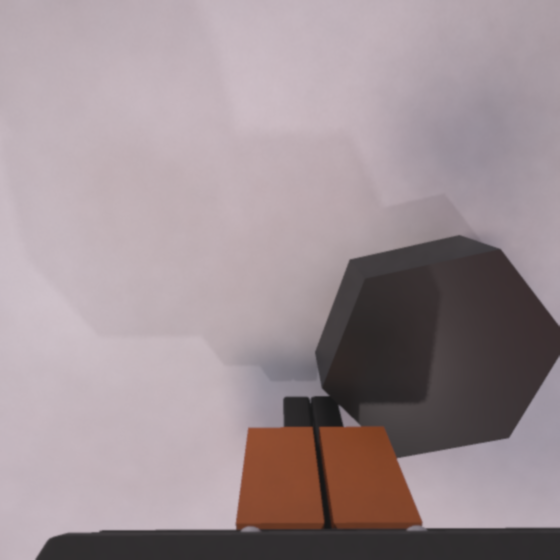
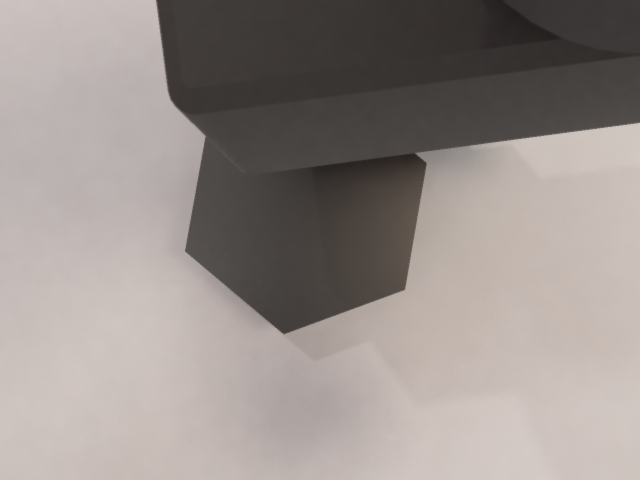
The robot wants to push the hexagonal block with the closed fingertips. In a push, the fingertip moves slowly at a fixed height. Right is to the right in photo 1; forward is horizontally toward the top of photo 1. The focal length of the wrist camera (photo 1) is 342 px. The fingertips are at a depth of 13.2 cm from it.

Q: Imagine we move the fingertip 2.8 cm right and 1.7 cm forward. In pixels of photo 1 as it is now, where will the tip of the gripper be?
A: [385, 371]

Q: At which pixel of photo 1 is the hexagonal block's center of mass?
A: [427, 346]

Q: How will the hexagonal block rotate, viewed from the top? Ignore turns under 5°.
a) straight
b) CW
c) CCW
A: a

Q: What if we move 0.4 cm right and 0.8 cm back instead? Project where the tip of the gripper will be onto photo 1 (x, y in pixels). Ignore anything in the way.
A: [319, 426]

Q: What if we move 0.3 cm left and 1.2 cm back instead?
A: [301, 434]
